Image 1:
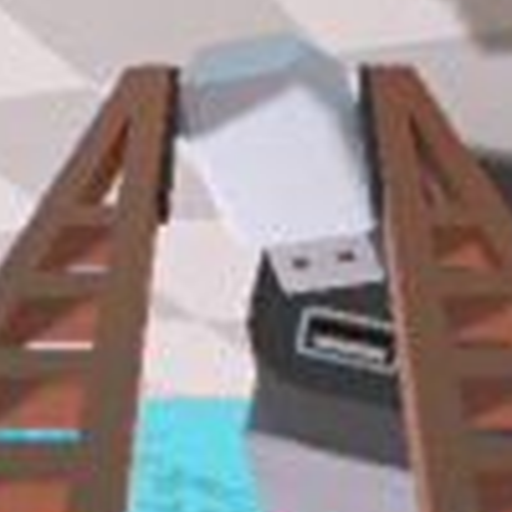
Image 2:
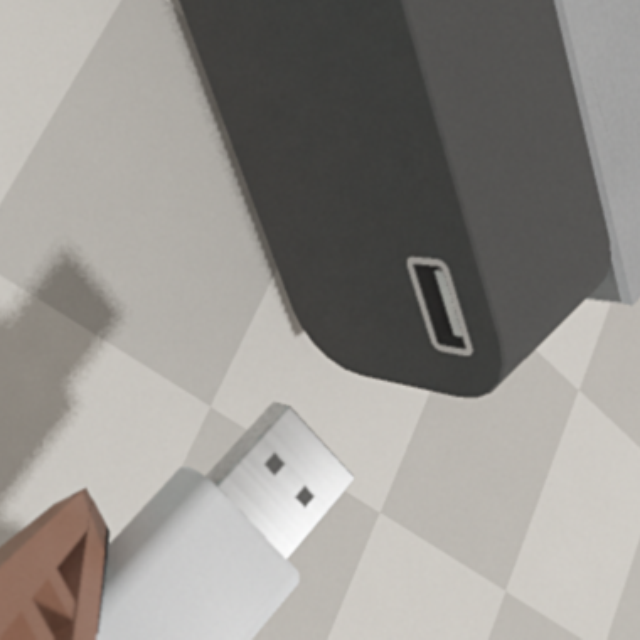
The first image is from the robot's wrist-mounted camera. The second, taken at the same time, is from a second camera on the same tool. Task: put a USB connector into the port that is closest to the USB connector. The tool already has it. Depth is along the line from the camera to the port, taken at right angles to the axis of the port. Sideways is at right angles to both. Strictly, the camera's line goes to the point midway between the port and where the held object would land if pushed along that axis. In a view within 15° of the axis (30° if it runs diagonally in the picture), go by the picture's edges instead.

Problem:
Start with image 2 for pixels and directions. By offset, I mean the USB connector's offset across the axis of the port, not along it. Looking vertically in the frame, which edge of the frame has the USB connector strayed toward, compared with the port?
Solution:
The bottom edge

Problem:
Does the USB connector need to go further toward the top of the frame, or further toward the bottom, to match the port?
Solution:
Further toward the top

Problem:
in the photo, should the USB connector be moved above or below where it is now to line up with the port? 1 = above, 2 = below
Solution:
1

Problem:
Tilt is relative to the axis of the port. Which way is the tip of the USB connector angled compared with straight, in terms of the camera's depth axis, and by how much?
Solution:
Toward the camera, 17°

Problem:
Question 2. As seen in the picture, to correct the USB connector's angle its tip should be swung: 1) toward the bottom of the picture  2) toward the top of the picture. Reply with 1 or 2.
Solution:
1
